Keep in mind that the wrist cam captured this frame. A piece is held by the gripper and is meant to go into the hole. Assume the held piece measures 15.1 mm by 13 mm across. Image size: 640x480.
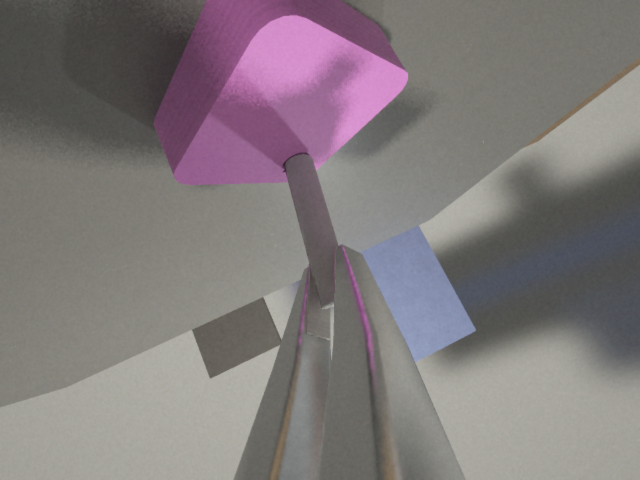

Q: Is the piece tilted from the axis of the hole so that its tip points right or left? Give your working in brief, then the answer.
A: Tip at (299, 162)
50 mm back along its center line: (327, 264)
If it were straight, that would be at (346, 260)
The difference has a component of 18.5 px left
At about 2.38 px/mm, that's 18.5 / 2.38 = 7.8 mm
Its tail end leans asin(7.8 / 50) = 9° that way, so its tip points right
Answer: Right
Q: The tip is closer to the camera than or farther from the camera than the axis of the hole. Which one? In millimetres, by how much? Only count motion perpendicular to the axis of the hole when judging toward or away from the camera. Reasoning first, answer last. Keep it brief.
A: Tip at (299, 162), hole at (295, 161)
Gap along the axis ≈ 1.4 mm
Pushed straight in, it lands at (297, 159)
Its miss has a component of 0.7 px closer to the camera
Scale that way ≈ 0.95 px/mm
Offset = 0.7 / 0.95 = 0.7 mm
Answer: 0.7 mm closer
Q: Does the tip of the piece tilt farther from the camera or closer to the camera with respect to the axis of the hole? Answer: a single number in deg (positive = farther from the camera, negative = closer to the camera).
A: 9
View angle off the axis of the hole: 65 deg
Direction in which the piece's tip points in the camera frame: [-0.25, -0.91, 0.32]
